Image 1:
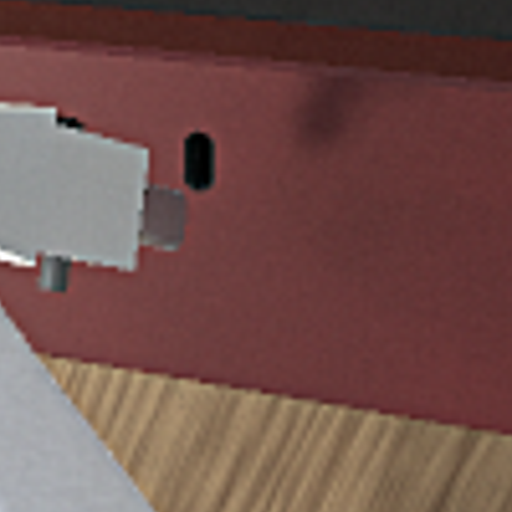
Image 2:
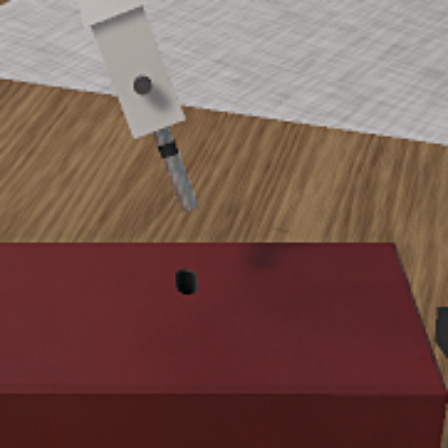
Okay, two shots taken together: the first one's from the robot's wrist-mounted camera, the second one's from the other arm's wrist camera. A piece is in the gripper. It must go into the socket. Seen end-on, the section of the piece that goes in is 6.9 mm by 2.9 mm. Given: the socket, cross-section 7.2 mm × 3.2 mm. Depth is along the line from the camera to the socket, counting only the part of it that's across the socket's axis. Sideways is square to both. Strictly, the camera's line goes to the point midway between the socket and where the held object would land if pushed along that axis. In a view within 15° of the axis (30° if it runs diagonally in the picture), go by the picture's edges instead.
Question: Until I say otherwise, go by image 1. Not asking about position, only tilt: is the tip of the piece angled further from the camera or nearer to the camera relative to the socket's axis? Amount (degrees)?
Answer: 12° further
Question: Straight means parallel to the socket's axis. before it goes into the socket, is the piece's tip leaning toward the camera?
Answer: no
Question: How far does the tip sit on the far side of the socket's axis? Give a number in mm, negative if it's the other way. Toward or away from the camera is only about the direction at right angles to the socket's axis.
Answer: 2
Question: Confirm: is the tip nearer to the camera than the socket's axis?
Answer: No
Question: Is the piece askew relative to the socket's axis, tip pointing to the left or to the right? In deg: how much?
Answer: 28° right
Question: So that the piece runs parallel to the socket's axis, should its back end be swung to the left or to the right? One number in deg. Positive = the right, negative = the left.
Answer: 28
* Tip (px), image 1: (174, 220)
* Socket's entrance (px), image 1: (199, 162)
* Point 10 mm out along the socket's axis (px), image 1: (185, 187)
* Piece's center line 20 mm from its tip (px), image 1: (79, 198)
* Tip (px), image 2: (190, 207)
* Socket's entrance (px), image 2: (186, 281)
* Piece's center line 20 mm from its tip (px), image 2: (148, 96)
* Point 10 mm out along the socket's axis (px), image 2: (188, 233)
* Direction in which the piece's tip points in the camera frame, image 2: [0.36, 0.93, 0.08]
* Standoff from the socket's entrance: 17 mm
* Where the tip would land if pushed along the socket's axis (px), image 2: (187, 287)
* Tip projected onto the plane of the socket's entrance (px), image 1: (199, 176)
